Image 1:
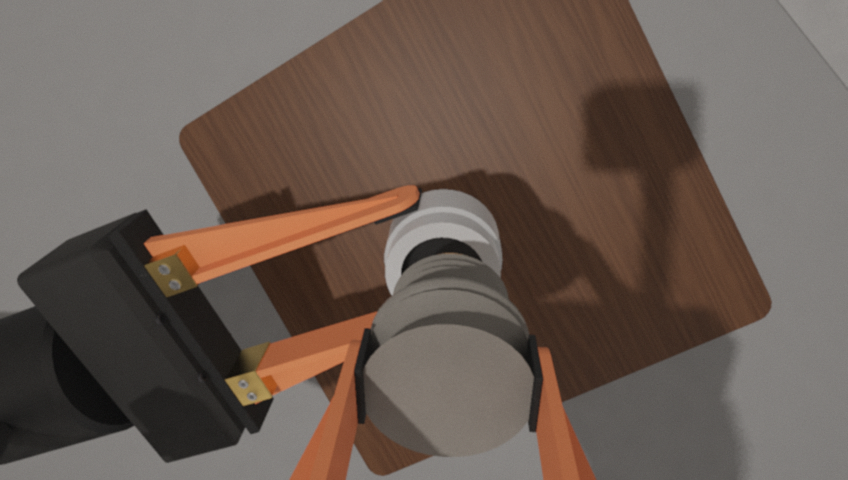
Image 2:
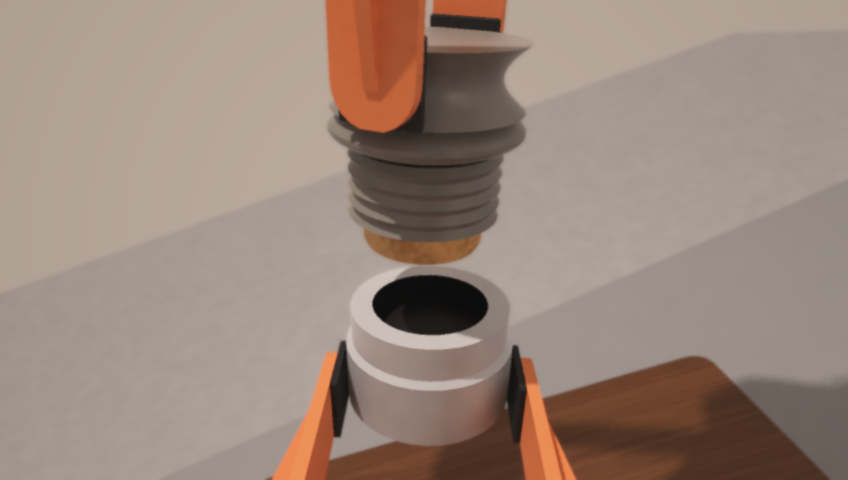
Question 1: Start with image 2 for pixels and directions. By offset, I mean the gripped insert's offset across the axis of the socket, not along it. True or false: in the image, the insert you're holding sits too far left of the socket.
True

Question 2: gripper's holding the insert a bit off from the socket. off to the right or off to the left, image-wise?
to the left

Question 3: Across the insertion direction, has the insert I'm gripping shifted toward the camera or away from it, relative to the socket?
It has shifted away from the camera.

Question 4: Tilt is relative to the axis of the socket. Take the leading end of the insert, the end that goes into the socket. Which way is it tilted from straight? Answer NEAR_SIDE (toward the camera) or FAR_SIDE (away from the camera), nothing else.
FAR_SIDE
